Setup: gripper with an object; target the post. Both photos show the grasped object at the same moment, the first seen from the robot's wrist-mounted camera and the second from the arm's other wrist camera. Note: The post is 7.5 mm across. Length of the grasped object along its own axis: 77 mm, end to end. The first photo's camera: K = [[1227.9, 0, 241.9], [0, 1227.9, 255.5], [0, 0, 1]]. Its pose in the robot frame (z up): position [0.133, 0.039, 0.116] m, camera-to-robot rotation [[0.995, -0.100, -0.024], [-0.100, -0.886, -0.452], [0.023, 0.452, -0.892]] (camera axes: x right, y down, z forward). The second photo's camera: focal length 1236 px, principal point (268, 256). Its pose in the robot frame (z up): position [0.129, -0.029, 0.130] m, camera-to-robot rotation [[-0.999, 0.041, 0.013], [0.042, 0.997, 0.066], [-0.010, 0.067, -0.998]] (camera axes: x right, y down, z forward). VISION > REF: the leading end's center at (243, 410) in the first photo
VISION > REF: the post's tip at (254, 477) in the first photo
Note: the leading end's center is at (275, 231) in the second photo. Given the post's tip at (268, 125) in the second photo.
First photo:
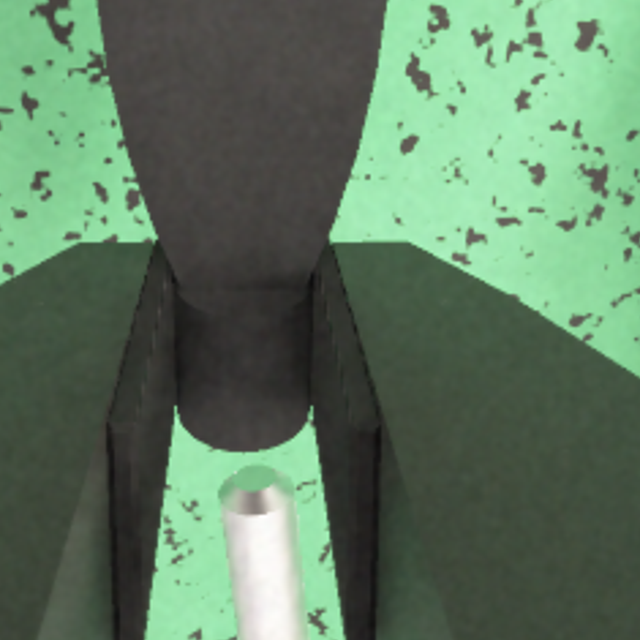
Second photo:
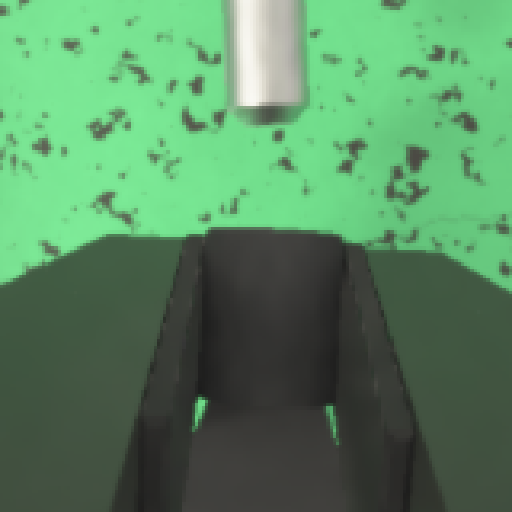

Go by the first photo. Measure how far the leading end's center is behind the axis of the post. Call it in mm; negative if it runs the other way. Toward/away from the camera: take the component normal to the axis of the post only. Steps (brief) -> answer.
The first photo: leading end at (243, 410), post at (254, 477)
The second photo: leading end at (275, 231), post at (268, 125)
Let g be the gap along the axis, d the offset away from the first photo's camera, and s the offset to the right in the first photo
s ≈ -0.3 mm
In the first photo it looks 6.2 mm out along the axis: 0.8 g + 0.6 d = 6.2
In the second photo it looks 9.3 mm out along the axis: 1.0 g + 0.04 d = 9.3
Solving: g = 9.4 mm, d = -2.2 mm
=> -2.2

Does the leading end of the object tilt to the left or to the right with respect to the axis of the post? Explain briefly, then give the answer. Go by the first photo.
Leading end at (243, 410)
30 mm back along its center line: (242, 115)
If it were straight, that would be at (206, 103)
The difference has a component of 33.5 px to the right
At about 12.51 px/mm, that's 33.5 / 12.51 = 2.7 mm
Its rear end leans asin(2.7 / 30) = 5° that way, so its leading end points to the left
=> left

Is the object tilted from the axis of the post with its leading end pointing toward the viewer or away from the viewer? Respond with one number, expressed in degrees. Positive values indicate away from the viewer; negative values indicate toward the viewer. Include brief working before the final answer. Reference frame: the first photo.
If it were straight, the object would be seen about 56° from end-on
It's seen about 50° from end-on
Its rear end leans 56 - 50 = 6° toward the viewer, so its leading end points away from the viewer
=> 6

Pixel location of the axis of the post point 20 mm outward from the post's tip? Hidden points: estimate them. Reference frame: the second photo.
(278, 347)

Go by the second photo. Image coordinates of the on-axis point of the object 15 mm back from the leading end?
(266, 402)

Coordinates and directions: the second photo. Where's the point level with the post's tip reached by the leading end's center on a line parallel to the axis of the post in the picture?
(270, 123)

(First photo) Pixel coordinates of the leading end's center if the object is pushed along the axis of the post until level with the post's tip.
(253, 492)
